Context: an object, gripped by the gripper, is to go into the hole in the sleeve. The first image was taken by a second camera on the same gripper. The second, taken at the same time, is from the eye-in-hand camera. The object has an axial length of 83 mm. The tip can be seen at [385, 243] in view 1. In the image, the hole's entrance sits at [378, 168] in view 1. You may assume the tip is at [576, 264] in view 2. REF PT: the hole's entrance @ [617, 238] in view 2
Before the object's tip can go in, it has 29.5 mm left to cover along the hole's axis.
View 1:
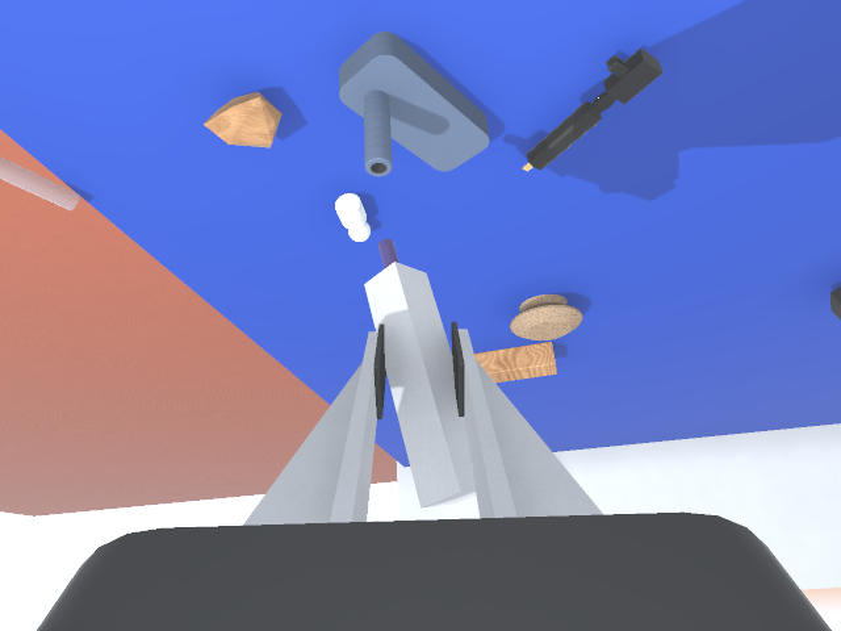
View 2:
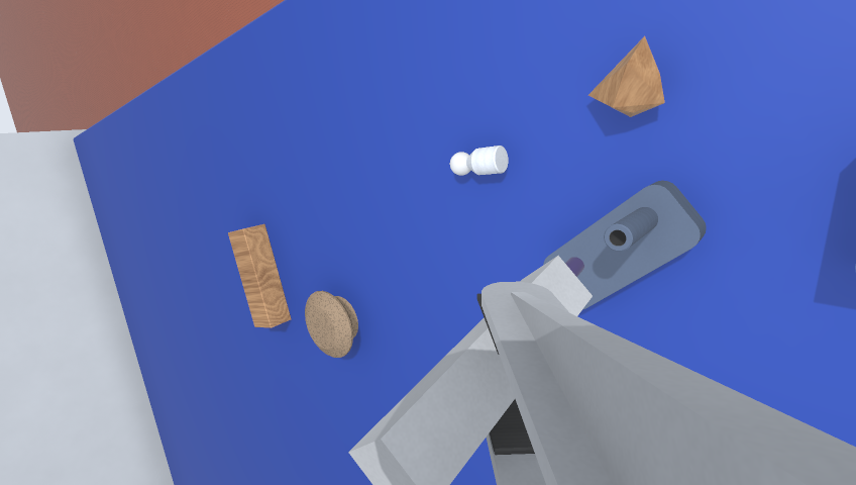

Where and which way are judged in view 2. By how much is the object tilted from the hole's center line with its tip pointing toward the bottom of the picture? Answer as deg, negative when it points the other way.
-12
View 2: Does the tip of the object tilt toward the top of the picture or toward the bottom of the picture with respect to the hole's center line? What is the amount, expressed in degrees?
up, 12°
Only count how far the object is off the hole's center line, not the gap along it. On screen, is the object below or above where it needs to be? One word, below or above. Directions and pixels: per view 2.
below
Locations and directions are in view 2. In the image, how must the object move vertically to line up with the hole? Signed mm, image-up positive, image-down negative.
+1.5 mm
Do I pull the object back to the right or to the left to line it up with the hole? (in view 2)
right
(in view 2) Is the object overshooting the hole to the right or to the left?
left
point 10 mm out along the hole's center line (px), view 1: [379, 191]
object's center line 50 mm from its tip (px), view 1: [425, 383]
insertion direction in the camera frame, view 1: [-0.06, -0.89, 0.44]
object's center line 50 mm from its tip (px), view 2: [486, 366]
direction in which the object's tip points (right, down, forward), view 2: [0.61, -0.42, 0.67]
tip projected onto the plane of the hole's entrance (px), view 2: [610, 241]
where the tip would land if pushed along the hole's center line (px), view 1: [383, 172]
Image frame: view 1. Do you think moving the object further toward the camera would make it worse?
No
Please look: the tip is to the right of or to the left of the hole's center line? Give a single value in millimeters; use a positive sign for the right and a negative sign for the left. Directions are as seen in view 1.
1.5
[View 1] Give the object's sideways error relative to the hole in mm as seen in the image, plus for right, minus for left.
+1.5 mm
